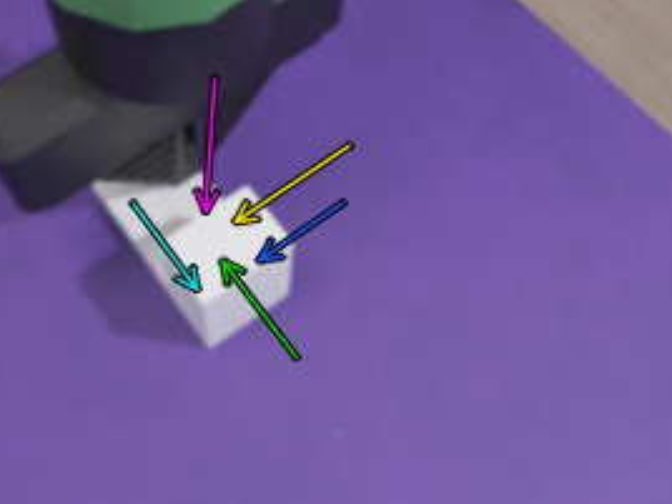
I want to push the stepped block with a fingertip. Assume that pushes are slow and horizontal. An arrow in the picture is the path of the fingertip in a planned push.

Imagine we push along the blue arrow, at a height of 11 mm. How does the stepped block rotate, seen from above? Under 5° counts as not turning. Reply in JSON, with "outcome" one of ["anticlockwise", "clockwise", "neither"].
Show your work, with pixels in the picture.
The push goes from (343, 202) to (260, 259).
In the picture, it goes mostly left.
The center of mass is at (209, 251). Projected to the push's height, it's at (210, 260).
The push's line passes below the center of mass.
Pushing left, below the center of mass, turns it clockwise.
Answer: {"outcome": "clockwise"}
